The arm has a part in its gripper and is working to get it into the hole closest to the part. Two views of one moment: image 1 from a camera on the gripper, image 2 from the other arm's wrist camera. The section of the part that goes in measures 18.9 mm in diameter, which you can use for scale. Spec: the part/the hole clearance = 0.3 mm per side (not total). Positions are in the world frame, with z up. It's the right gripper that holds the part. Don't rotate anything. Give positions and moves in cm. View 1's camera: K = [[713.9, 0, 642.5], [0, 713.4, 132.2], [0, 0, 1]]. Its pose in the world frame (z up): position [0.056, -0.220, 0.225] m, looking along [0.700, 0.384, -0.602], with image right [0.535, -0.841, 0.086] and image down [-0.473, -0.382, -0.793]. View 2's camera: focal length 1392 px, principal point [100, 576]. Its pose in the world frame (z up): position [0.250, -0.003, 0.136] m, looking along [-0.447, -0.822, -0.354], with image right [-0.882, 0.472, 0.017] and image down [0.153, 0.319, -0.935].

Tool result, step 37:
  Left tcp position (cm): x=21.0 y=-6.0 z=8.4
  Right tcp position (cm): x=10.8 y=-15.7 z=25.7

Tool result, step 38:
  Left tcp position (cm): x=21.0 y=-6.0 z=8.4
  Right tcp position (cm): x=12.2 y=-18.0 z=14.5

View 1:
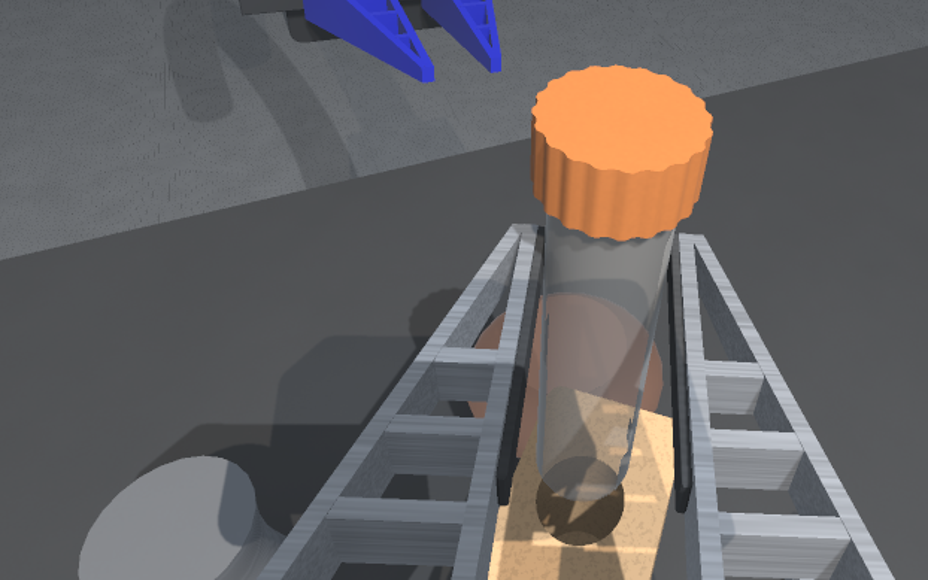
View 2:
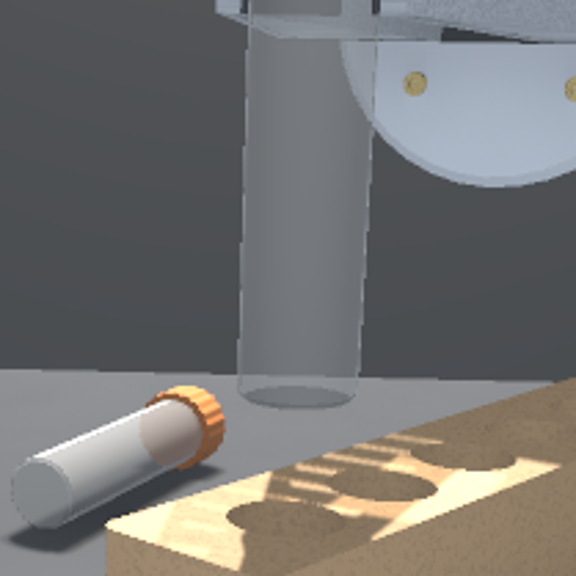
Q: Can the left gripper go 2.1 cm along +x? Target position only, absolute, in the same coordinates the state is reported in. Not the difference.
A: x=23.1 y=-6.0 z=8.4
